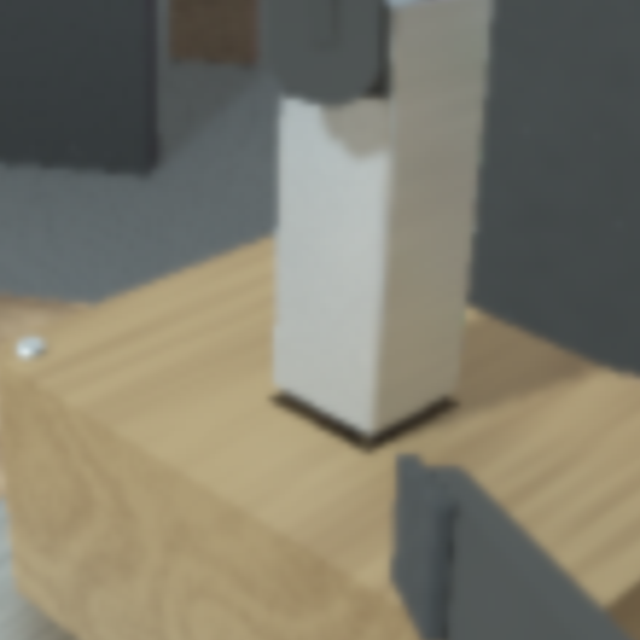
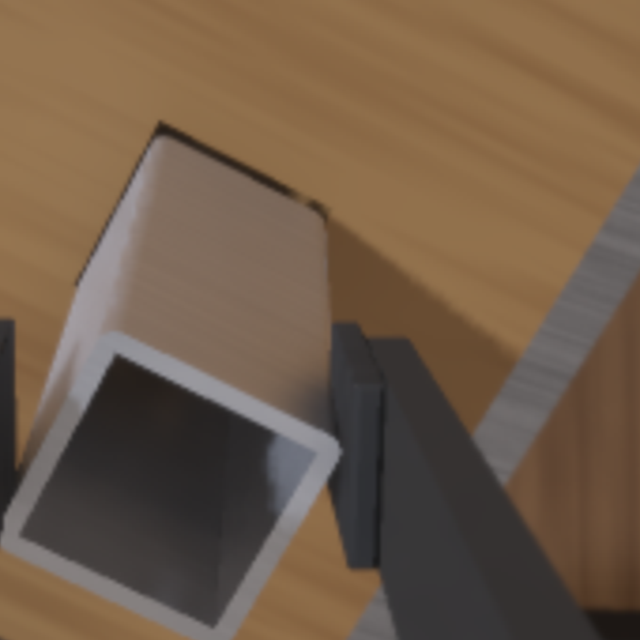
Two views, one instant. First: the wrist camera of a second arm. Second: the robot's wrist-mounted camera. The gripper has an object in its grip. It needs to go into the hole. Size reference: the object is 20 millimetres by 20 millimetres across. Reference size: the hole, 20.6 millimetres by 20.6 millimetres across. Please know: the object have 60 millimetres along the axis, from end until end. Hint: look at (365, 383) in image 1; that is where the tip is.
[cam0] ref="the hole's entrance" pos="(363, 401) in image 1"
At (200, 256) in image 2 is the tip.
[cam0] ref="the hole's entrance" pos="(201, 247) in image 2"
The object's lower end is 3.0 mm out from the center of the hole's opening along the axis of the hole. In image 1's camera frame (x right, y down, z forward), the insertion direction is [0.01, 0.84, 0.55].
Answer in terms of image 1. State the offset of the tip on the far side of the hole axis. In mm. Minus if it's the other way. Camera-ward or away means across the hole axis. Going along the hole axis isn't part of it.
0

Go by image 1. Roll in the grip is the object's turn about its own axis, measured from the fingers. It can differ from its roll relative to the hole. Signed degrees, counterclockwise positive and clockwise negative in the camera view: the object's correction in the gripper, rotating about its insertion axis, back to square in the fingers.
26°

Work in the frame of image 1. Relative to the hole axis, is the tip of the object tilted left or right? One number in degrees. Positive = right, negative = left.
0
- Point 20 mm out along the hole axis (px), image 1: (371, 278)
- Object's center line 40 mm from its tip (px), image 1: (381, 124)
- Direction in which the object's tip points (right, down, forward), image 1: [0.01, 0.84, 0.54]
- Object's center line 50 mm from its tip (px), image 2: (173, 443)
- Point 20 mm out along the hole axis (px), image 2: (192, 308)
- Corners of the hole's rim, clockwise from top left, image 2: (159, 120), (332, 208), (242, 369), (73, 285)
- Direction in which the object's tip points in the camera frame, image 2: [0.04, -0.34, 0.94]
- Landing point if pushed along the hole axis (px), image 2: (201, 248)
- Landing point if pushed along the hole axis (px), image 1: (364, 401)
